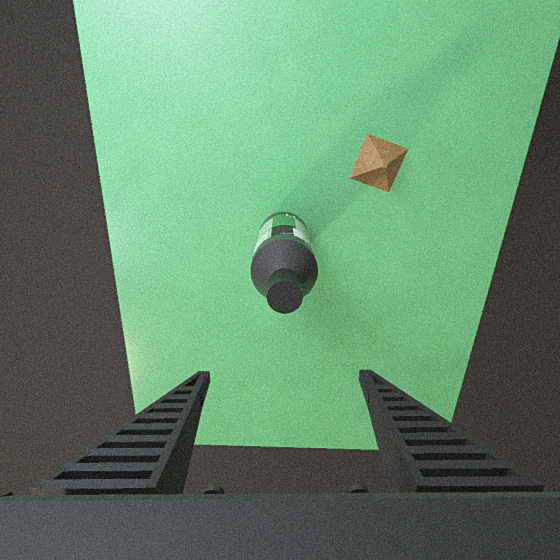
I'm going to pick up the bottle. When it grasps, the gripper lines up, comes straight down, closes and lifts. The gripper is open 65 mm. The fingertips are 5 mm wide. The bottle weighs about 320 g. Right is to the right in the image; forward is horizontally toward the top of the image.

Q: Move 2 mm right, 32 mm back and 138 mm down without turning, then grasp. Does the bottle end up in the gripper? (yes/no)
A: no

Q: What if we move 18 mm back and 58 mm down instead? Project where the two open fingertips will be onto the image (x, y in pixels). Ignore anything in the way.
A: [230, 340] and [336, 339]

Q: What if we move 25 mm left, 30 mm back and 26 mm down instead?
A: [177, 390] and [297, 389]

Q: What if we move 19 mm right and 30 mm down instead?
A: [258, 339] and [383, 338]

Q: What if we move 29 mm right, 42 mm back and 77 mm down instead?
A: [278, 356] and [372, 355]

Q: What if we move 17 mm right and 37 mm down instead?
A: [255, 332] and [376, 331]

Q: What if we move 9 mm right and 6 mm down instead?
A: [232, 367] and [375, 365]

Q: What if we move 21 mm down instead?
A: [218, 349] and [350, 348]

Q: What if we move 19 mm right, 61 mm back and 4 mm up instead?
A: [257, 483] and [389, 482]
